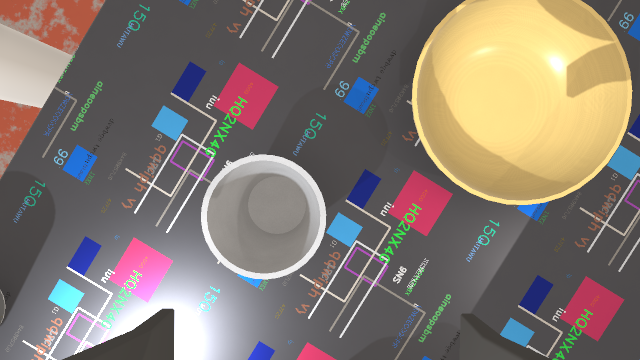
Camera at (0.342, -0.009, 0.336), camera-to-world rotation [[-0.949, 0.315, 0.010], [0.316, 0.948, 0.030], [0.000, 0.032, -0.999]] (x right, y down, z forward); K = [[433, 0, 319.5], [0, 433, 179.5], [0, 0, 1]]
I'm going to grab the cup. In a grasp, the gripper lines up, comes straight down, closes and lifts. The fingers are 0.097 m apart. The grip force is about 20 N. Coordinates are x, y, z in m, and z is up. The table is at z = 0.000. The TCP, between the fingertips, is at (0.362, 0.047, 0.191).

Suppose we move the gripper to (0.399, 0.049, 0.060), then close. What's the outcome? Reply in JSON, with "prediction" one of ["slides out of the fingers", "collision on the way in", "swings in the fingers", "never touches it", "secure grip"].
{"prediction": "slides out of the fingers"}

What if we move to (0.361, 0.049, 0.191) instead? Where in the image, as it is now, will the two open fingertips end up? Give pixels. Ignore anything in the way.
(179, 341) and (465, 346)
